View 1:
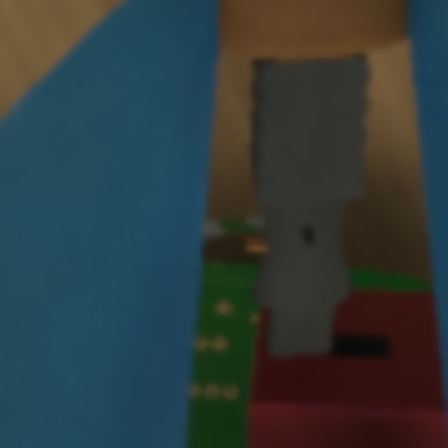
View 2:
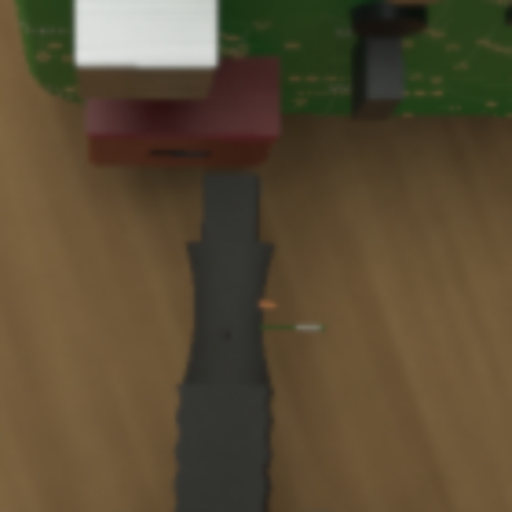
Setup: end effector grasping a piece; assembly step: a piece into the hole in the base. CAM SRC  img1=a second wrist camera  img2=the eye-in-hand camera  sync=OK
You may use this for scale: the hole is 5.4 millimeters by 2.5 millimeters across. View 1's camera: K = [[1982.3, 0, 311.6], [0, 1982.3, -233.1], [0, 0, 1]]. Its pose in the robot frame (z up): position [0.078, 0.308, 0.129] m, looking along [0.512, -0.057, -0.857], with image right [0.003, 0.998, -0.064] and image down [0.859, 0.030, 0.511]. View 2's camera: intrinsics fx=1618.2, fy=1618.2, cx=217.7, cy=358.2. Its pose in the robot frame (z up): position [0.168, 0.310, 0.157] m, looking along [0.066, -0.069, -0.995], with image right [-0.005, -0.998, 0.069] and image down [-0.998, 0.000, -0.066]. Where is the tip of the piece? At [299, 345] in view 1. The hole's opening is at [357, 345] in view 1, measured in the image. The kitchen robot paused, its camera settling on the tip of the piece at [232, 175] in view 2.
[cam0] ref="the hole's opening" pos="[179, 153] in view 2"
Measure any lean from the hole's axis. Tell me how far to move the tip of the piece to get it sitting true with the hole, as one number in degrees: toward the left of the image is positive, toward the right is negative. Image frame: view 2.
2°
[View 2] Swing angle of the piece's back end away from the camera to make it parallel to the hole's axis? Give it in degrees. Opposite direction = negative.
1
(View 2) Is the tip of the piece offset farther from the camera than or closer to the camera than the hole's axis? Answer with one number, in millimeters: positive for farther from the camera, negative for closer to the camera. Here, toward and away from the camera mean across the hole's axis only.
-2
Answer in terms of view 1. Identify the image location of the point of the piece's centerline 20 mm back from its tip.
[306, 147]
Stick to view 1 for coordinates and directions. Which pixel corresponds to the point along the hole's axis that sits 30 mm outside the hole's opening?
[360, 39]
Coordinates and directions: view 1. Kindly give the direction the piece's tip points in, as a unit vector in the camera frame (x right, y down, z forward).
[-0.03, 0.85, 0.52]
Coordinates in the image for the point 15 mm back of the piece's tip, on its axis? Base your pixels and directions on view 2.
[227, 353]
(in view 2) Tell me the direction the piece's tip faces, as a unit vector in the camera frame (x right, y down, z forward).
[0.03, -1.00, 0.08]
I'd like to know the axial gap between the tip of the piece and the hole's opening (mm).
2
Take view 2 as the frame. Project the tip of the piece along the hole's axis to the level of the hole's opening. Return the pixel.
[232, 148]
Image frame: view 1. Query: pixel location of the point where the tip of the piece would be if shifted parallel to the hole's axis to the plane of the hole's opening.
[299, 366]
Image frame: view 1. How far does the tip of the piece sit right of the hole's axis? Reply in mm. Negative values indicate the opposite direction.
-4
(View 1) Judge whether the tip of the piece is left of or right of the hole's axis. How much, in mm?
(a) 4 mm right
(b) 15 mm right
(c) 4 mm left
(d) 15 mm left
c
